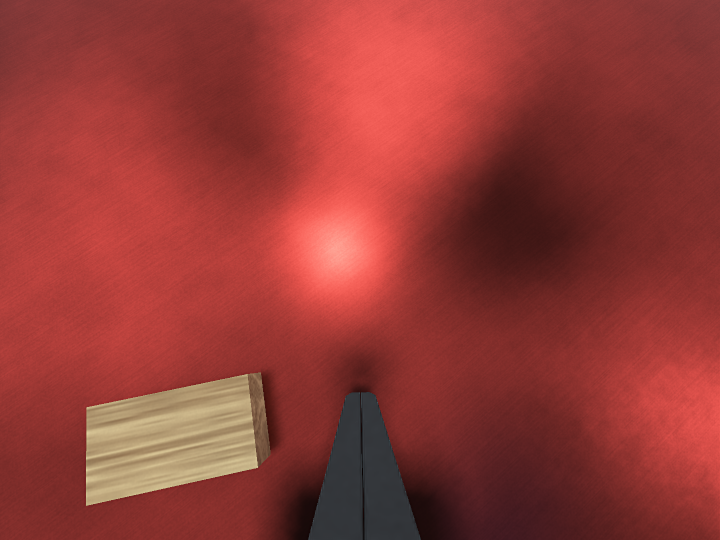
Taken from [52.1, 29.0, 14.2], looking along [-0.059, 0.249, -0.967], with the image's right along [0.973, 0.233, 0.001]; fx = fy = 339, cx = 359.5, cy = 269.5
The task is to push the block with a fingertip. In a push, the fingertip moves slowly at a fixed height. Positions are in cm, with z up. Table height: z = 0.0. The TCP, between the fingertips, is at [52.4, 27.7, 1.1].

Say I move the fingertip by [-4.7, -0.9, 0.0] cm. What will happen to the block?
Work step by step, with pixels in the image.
The push goes from [360, 397] to [228, 391].
In the image, it goes mostly left.
The center of mass is at [182, 431]. Projected to the push's height, it's at [178, 433].
The push's line passes above the center of mass.
Pushing left, above the center of mass, turns it counterclockwise.
Answer: It slides, and turns counterclockwise by about 5° (seen from above).
